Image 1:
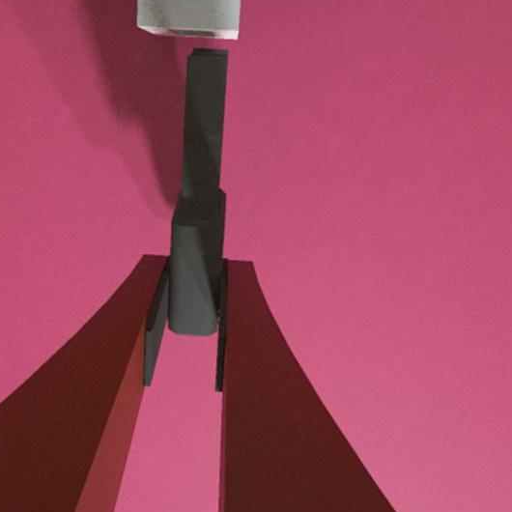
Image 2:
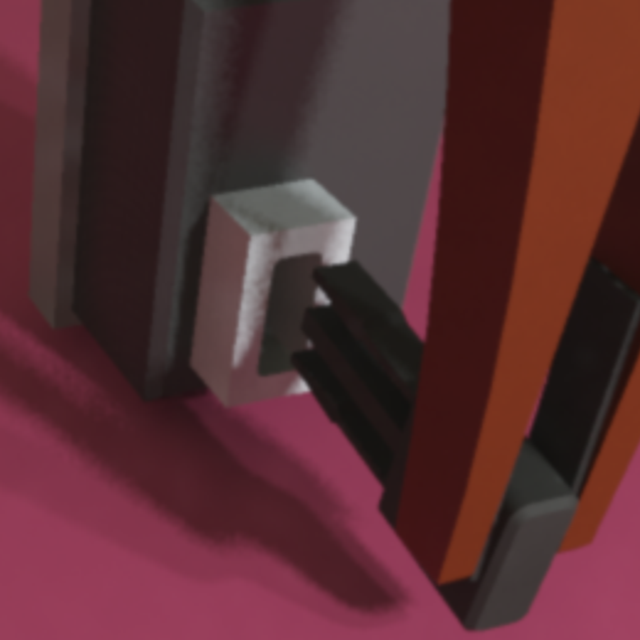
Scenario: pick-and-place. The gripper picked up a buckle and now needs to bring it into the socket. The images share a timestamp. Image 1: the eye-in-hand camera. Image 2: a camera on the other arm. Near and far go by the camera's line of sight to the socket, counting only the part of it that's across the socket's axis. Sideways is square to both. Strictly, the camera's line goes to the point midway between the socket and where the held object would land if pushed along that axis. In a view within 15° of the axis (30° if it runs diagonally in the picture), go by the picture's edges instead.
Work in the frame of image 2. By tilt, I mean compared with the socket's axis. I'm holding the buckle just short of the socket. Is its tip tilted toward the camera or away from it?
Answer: Toward the camera.
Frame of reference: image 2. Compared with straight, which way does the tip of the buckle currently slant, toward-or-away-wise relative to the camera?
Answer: Toward the camera
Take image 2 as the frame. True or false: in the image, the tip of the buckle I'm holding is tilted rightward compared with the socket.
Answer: True
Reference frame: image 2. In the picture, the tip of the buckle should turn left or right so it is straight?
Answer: left
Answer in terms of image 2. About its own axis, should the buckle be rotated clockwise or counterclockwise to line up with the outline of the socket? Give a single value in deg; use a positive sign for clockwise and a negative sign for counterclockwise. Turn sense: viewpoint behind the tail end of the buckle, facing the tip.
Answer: 0
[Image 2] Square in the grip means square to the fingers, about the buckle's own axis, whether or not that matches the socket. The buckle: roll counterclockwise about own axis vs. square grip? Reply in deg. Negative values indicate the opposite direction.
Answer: 0
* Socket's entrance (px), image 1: [192, 33]
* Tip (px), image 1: [209, 52]
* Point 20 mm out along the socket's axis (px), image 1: [187, 147]
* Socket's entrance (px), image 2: [289, 315]
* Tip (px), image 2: [322, 312]
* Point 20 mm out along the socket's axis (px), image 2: [363, 393]
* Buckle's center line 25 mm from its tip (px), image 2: [414, 430]
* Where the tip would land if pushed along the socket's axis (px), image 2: [311, 300]
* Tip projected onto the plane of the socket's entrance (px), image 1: [210, 33]
